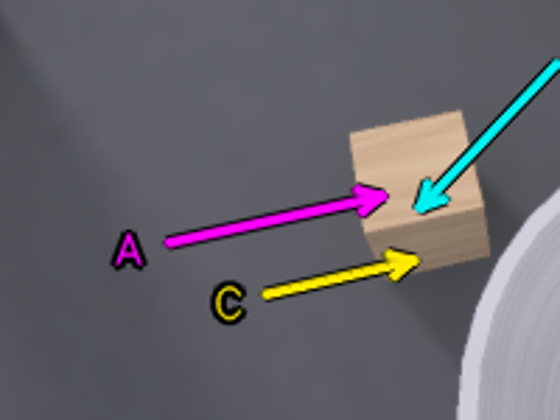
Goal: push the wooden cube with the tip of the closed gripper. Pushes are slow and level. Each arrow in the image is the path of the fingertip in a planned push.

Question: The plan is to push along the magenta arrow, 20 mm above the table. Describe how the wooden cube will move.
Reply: It slides along with almost no turn.
